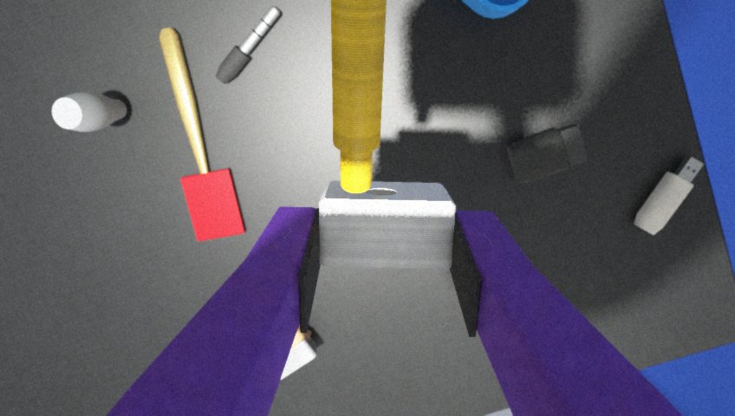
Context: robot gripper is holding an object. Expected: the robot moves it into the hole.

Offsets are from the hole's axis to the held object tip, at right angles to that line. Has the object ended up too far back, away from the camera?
No
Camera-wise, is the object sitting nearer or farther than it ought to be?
nearer
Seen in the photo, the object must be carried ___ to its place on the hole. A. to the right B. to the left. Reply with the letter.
A
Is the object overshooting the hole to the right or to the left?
left
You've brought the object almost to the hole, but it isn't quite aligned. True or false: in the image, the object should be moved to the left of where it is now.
False
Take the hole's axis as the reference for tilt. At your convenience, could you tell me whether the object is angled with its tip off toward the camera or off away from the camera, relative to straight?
Away
